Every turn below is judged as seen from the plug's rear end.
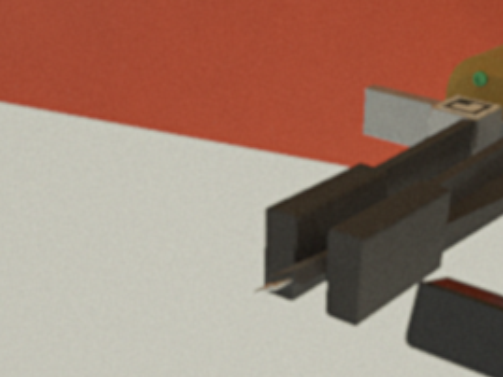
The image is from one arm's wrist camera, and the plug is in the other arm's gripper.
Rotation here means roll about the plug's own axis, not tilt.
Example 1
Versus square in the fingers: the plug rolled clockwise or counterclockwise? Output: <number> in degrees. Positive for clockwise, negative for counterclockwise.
28
